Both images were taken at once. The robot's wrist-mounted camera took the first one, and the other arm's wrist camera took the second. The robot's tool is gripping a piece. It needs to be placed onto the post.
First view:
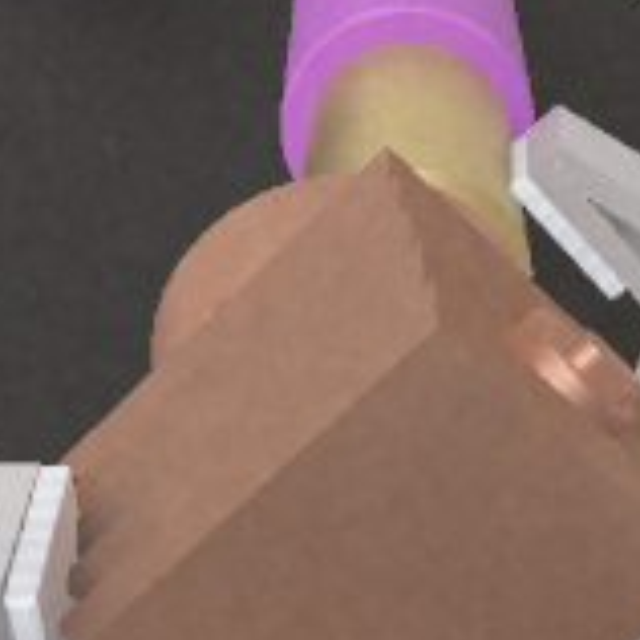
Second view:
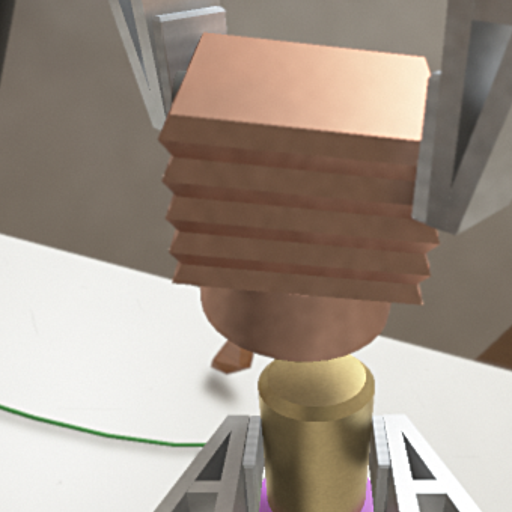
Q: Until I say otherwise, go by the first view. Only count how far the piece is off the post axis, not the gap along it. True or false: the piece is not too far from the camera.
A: True
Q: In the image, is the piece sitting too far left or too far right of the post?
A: Left
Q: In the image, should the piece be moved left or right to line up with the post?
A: Right
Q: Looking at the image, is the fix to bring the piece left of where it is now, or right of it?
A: The fix is to bring it right.
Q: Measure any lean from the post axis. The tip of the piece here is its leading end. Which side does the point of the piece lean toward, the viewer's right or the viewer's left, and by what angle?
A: The viewer's left, 8°
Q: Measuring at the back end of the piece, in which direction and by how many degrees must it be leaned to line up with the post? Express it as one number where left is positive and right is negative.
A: +8°
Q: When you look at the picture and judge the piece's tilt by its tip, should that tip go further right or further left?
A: The tip should go further right.
